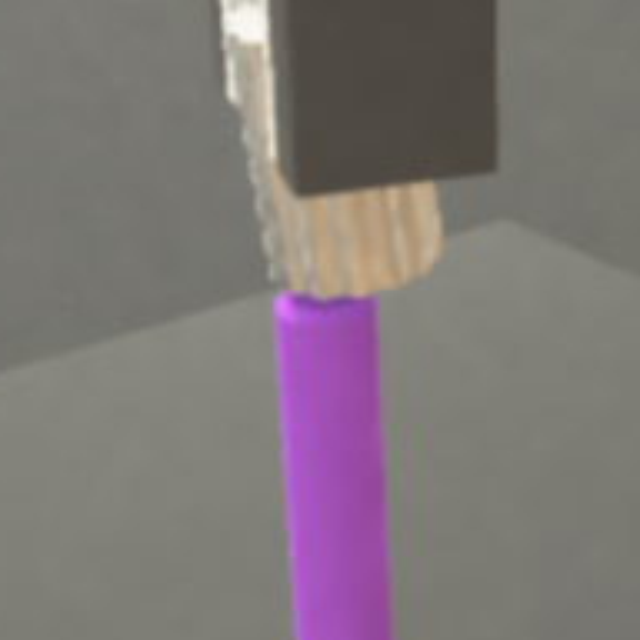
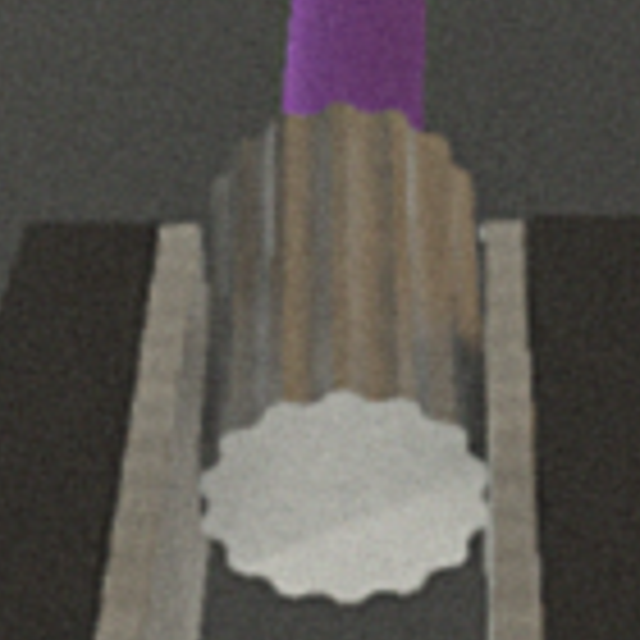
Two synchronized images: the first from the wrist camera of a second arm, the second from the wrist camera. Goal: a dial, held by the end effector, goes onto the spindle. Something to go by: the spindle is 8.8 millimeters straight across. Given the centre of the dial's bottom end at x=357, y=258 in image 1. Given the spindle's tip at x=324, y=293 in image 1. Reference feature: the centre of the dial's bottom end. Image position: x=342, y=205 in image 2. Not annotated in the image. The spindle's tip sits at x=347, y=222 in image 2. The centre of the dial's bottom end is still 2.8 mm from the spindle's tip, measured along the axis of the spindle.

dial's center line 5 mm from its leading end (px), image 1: x=348, y=205
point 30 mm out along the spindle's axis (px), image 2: x=328, y=569
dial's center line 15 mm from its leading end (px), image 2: x=344, y=392
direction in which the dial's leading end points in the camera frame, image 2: [-0.04, -0.56, 0.83]
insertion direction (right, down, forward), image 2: [0.00, -0.46, 0.89]
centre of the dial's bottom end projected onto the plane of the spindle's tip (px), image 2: x=343, y=178
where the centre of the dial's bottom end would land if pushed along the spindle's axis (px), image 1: x=358, y=288

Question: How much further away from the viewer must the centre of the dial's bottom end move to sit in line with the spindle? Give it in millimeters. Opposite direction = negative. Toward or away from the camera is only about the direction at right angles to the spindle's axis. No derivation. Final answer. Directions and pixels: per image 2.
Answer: 3

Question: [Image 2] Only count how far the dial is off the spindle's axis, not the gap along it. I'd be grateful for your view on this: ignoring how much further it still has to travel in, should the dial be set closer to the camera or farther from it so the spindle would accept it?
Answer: farther

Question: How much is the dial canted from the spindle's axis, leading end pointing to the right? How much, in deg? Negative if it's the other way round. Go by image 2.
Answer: -3

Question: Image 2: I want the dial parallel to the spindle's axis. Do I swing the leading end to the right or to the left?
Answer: right

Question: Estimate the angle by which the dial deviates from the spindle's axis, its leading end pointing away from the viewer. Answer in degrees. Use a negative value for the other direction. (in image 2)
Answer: -7

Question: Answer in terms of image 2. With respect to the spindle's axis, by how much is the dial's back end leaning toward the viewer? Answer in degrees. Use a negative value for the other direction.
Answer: -7
